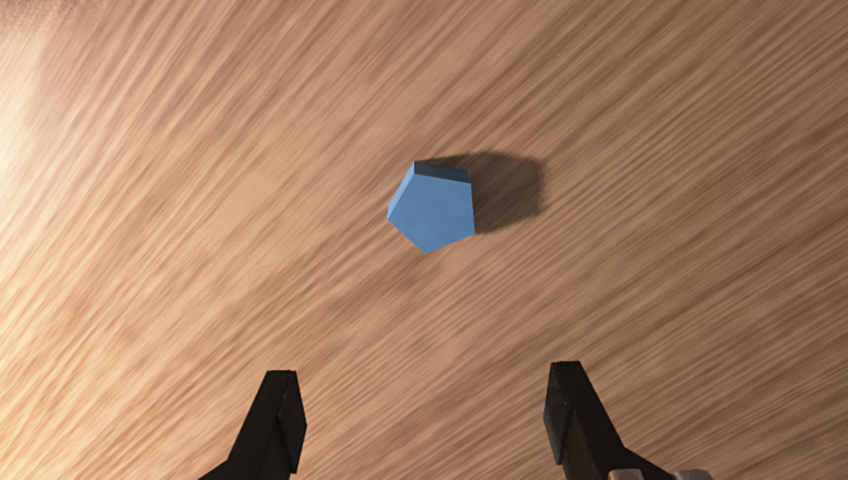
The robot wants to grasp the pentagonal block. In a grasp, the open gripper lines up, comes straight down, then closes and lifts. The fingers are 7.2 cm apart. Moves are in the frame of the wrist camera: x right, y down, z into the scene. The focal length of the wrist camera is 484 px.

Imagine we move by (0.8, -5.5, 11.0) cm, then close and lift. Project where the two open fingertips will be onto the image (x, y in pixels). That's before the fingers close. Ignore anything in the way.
(370, 223) and (508, 219)

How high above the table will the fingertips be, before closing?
2.0 cm

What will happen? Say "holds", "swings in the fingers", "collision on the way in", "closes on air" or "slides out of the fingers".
closes on air

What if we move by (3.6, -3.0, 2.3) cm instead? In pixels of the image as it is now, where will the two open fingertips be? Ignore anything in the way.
(425, 290) and (635, 283)

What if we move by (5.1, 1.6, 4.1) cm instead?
(463, 406) and (652, 400)
